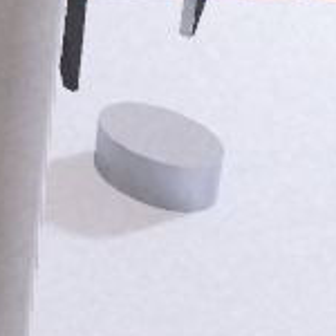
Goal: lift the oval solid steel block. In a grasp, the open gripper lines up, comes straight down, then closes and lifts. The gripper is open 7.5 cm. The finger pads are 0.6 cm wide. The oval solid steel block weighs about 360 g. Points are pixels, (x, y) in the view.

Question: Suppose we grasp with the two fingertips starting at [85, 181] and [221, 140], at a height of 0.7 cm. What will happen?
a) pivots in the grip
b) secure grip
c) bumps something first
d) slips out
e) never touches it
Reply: b
